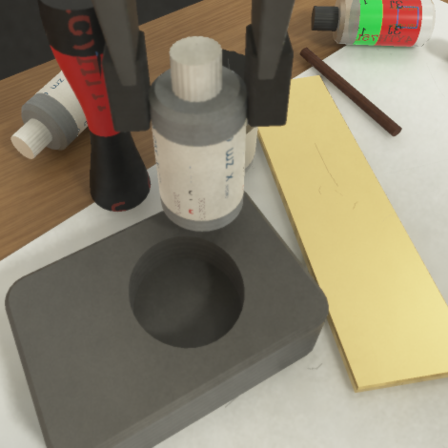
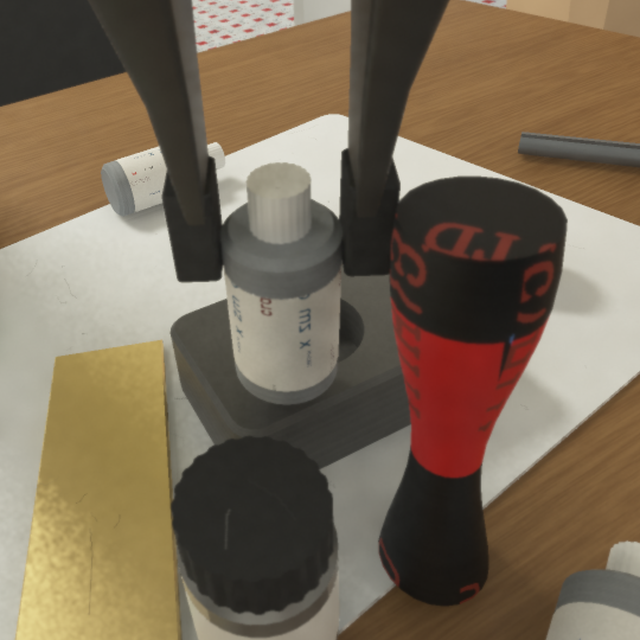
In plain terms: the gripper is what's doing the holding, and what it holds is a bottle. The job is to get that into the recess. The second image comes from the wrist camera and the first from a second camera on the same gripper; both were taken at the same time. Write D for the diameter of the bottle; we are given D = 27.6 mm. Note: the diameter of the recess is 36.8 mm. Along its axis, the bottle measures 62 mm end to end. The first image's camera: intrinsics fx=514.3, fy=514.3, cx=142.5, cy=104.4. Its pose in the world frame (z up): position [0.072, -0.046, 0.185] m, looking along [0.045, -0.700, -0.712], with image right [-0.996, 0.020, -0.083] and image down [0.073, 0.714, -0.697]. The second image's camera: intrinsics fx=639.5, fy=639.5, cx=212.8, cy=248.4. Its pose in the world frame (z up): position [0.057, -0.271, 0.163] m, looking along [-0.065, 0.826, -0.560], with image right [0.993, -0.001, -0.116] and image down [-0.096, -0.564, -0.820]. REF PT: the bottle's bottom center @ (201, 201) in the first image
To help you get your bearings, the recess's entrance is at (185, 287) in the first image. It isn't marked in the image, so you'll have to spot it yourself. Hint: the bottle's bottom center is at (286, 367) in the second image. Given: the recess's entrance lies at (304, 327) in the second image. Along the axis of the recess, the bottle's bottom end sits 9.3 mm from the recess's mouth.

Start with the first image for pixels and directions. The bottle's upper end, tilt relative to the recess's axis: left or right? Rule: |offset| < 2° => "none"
none
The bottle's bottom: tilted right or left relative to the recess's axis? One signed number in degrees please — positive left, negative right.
-1
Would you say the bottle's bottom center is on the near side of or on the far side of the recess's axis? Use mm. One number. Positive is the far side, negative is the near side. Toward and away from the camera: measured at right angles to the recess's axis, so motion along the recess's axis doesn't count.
26.3
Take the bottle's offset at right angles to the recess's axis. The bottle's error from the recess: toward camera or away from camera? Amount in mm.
Away from camera, 26.3 mm.
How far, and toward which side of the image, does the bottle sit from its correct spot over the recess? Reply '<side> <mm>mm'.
right 5.9mm
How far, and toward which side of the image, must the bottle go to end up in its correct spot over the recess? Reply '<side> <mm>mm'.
left 5.9mm
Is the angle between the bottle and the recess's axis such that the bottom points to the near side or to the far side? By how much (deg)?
Near side, 6°
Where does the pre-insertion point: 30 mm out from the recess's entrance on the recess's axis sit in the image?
(183, 239)
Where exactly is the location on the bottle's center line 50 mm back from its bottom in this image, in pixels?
(196, 85)
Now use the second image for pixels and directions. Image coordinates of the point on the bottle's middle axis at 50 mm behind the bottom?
(280, 223)
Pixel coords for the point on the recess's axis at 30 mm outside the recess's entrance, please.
(300, 249)
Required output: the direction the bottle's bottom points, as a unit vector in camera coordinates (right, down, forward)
[0.10, 0.76, 0.64]
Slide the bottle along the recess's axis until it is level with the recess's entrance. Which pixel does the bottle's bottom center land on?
(288, 390)
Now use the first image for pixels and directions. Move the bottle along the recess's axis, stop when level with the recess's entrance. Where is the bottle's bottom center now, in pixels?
(201, 216)
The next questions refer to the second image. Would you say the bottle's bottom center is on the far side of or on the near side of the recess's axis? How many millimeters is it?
Near side, 26.3 mm
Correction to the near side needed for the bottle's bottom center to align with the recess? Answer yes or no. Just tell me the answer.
No
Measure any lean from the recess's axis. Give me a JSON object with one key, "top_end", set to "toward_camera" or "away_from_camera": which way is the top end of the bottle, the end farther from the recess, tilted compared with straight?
{"top_end": "toward_camera"}
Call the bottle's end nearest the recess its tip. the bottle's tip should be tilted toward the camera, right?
yes
